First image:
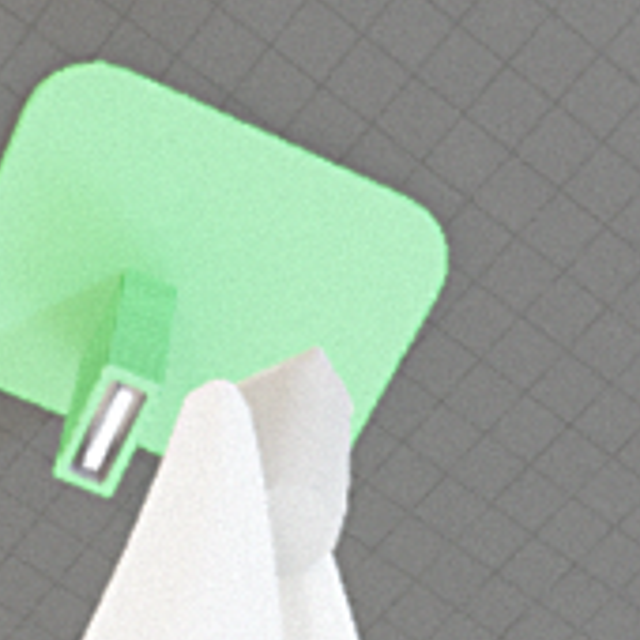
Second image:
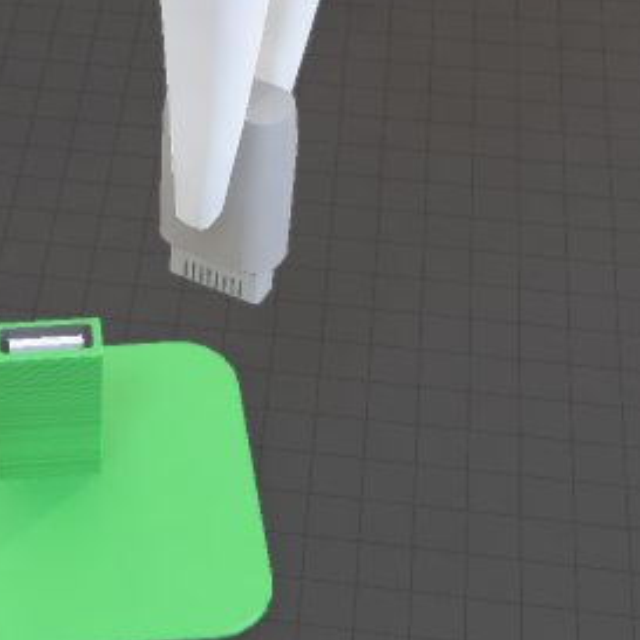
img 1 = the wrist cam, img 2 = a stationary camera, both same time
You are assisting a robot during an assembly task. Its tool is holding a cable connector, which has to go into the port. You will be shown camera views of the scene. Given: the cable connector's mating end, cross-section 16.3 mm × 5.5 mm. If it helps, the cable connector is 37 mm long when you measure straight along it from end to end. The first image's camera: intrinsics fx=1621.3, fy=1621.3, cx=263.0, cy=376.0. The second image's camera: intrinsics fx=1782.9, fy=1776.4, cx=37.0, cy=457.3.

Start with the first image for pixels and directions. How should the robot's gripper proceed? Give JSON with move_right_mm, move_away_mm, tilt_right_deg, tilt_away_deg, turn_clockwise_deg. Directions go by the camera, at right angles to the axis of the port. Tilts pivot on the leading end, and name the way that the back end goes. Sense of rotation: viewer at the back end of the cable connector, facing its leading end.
{"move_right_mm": -20.4, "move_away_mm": 22.6, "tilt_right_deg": 4, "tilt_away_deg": 1, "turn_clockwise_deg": -36}
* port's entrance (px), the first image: x=107, y=433
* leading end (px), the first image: x=270, y=389
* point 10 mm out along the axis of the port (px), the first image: x=100, y=468
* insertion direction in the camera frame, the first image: [0.01, -0.45, 0.89]
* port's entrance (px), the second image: x=45, y=338
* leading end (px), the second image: x=220, y=279
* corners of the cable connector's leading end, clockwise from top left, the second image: x=184, y=252, x=273, y=286, x=257, y=306, x=167, y=271
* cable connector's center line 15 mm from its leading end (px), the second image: x=224, y=207
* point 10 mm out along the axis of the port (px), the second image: x=44, y=299
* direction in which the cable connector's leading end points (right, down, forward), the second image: [0.03, 0.67, 0.75]
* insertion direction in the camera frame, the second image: [0.03, 0.61, 0.79]
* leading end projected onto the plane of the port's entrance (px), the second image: x=212, y=380
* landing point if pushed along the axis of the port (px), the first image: x=271, y=303
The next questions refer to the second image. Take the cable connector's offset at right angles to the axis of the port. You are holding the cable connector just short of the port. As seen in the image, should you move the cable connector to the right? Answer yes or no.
No
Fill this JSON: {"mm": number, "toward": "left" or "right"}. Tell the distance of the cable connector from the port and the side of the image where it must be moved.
{"mm": 29.1, "toward": "left"}
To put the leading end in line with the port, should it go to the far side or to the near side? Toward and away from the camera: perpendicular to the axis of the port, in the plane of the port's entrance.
far side
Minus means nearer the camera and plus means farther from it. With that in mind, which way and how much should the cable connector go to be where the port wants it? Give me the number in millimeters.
+9.0 mm
